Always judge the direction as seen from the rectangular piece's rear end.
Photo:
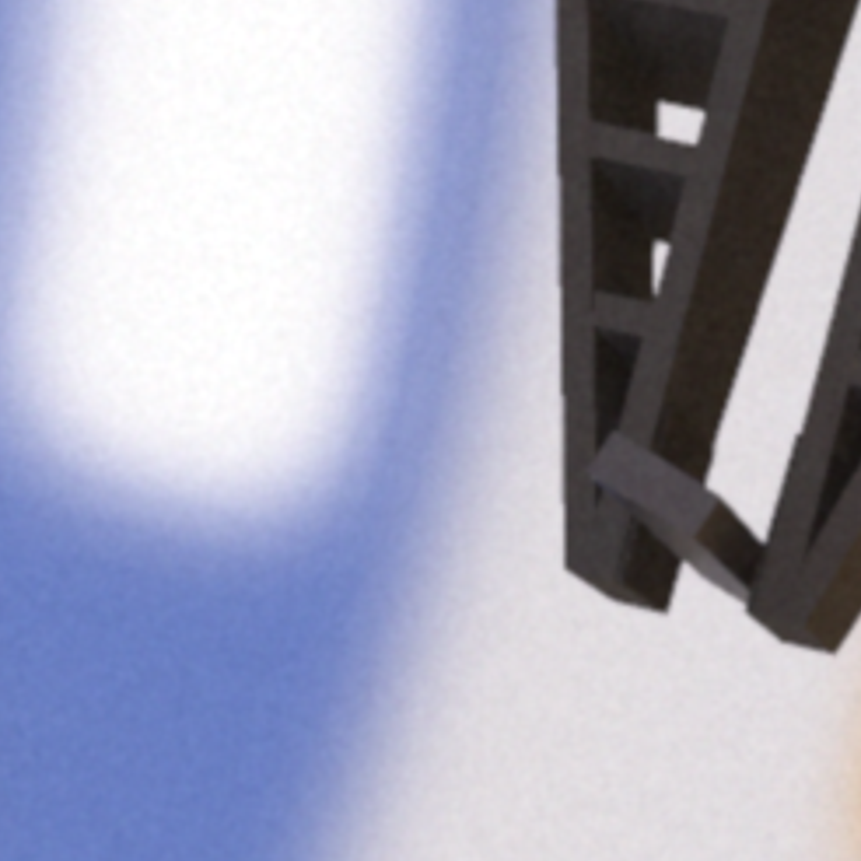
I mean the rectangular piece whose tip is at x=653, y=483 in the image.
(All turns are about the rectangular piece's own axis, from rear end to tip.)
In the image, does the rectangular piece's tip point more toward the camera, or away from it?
toward
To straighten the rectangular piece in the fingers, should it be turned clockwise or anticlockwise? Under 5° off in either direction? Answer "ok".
clockwise
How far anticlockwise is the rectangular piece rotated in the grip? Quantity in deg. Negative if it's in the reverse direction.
+18
